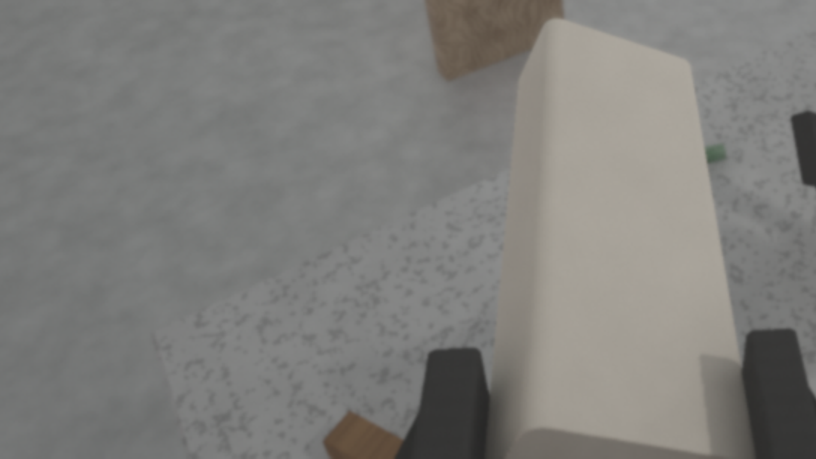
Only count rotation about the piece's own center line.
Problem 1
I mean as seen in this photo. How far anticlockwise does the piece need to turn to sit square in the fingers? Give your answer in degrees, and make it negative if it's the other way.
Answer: 24

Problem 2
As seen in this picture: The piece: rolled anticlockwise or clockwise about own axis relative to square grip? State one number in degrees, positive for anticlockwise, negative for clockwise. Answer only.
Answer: -24

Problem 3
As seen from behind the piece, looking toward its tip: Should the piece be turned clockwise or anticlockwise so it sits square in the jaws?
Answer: Anticlockwise
